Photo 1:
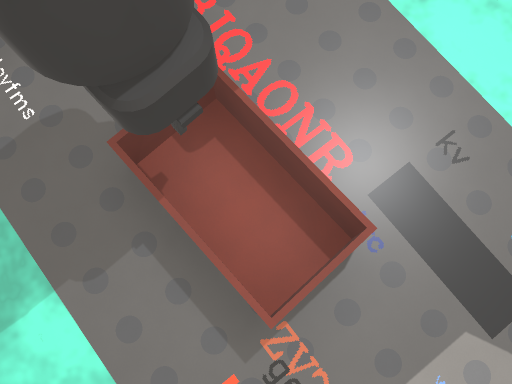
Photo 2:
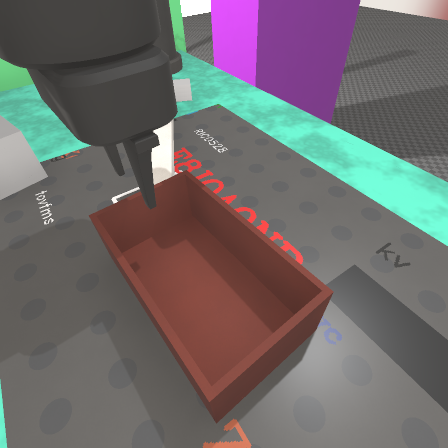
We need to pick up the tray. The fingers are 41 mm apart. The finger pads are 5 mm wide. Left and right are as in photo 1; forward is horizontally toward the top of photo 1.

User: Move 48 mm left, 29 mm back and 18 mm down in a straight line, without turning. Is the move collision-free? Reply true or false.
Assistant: false
